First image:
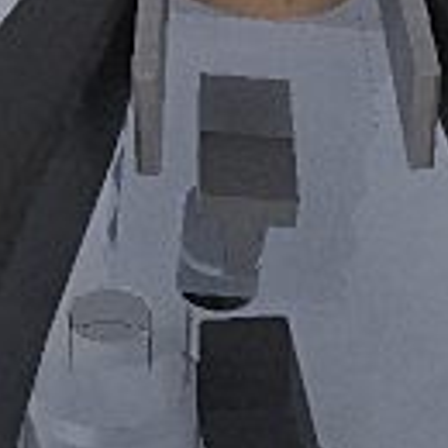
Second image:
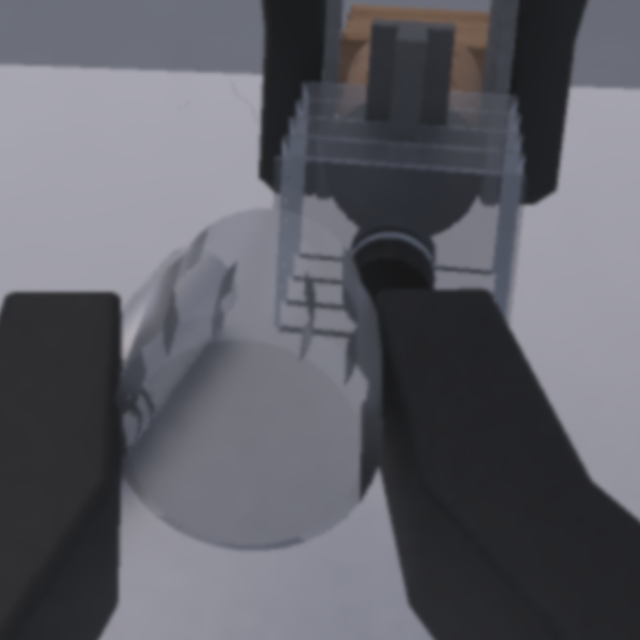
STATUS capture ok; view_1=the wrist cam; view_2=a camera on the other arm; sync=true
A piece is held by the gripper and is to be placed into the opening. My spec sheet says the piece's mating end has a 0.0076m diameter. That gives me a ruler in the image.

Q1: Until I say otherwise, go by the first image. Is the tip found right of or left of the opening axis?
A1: Right
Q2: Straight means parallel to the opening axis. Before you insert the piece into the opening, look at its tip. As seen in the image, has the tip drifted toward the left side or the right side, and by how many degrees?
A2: The left side, 3 degrees
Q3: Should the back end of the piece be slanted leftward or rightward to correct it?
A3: It should be slanted leftward.
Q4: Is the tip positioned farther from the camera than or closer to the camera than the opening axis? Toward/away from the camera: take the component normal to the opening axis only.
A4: Farther
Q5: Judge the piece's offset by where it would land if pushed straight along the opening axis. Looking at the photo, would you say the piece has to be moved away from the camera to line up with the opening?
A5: No
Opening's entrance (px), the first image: [110, 314]
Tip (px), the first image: [216, 286]
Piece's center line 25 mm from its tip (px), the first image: [247, 55]
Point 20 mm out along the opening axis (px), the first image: [112, 136]
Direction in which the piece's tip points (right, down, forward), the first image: [-0.10, 0.91, 0.40]
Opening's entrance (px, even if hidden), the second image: [267, 295]
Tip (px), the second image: [387, 298]
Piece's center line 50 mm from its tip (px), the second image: [409, 120]
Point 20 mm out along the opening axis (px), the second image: [281, 208]
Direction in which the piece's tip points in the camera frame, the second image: [-0.20, 0.36, -0.91]
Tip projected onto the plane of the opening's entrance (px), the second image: [387, 314]
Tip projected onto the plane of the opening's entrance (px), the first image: [215, 312]
